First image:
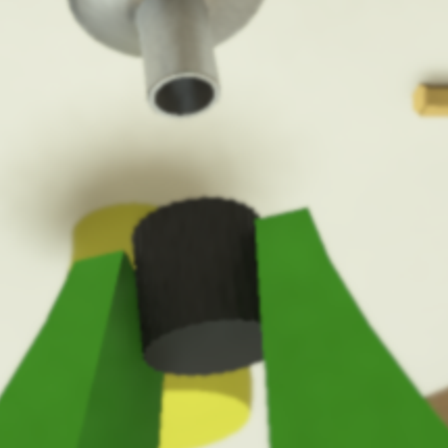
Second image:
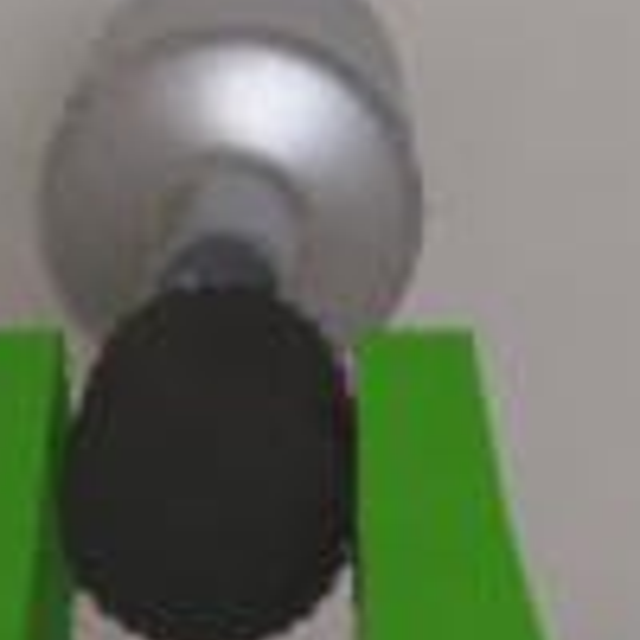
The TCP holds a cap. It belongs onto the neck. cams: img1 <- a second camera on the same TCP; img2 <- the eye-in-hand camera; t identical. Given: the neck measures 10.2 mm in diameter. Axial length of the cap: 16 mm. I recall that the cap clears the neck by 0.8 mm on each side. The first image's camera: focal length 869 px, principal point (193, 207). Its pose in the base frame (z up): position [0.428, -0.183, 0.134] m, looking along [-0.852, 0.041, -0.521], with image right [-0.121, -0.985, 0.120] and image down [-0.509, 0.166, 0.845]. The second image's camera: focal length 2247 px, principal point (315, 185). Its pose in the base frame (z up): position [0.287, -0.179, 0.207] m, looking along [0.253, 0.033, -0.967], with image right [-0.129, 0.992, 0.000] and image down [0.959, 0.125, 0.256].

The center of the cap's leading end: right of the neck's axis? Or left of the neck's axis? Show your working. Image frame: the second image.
Leading end at (218, 411), neck at (218, 296)
Gap along the axis ≈ 21.4 mm
Pushed straight on, it lands at (231, 301)
Its miss has a component of 13.6 px right
Scale that way ≈ 14.55 px/mm
Offset = 13.6 / 14.55 = 0.9 mm
Answer: right

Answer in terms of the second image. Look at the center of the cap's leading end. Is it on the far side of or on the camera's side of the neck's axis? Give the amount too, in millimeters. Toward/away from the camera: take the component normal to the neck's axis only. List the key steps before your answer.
The second image: leading end at (218, 411), neck at (218, 296)
The first image: leading end at (196, 231), neck at (184, 96)
Let g be the gap along the axis, d the offset away from the second image's camera, and s the offset to the right in the second image
s ≈ 0.9 mm
In the second image it looks 6.8 mm out along the axis: 0.31 g + 0.95 d - 0.01 s = 6.8
In the first image it looks 16.6 mm out along the axis: 0.78 g - 0.63 d + 0.02 s = 16.6
Solving: g = 21.4 mm, d = 0.2 mm
Answer: far side, 0.2 mm
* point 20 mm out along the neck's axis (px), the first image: (202, 221)
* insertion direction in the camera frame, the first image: [-0.12, -0.84, 0.52]
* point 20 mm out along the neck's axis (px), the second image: (204, 396)
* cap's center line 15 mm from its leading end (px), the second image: (206, 510)
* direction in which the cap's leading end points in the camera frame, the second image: [0.00, -0.26, 0.97]
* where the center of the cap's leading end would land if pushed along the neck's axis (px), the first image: (177, 96)

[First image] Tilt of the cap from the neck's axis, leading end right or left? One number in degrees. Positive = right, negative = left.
0
